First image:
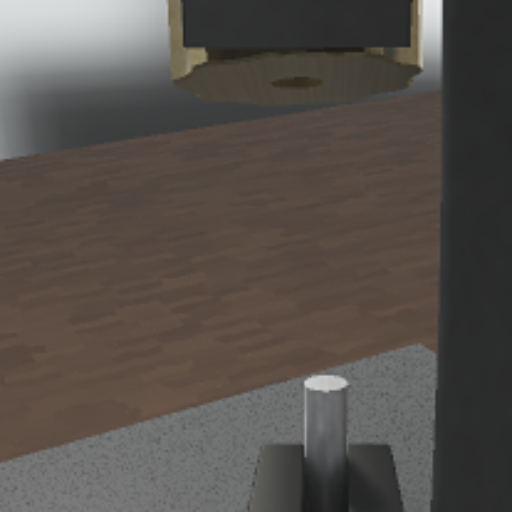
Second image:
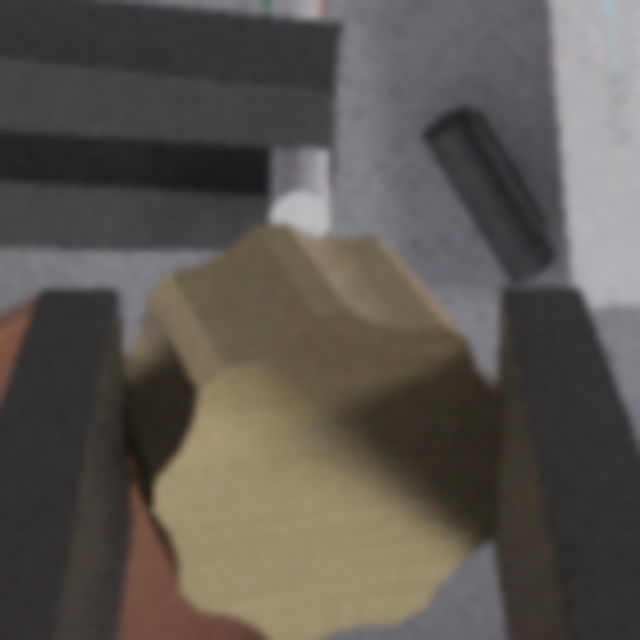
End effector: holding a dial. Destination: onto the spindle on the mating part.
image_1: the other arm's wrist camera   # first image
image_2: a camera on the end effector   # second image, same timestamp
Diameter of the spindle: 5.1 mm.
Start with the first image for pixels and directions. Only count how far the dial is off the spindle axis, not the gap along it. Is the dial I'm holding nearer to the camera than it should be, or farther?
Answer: It's nearer than it should be.
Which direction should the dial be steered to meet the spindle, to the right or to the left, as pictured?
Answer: It should be steered to the right.
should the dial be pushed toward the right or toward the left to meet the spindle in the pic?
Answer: toward the right
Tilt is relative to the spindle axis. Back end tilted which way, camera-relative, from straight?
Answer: Away from the camera.
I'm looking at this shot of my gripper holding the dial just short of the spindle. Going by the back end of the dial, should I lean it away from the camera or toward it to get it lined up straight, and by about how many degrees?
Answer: Toward the camera, 17°
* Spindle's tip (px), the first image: (325, 382)
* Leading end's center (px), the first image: (297, 83)
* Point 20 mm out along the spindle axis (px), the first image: (326, 208)
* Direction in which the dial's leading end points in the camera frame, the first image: [0.03, 0.98, 0.19]
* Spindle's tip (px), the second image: (300, 218)
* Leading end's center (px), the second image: (279, 381)
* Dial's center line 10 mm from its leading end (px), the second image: (321, 450)
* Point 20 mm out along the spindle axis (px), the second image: (303, 330)
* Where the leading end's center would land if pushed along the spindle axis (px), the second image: (278, 188)
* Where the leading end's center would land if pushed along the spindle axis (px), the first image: (301, 389)
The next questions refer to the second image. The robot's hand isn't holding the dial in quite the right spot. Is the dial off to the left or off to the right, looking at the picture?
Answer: It's off to the left.
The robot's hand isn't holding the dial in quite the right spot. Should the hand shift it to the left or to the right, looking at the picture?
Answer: It should shift it to the right.
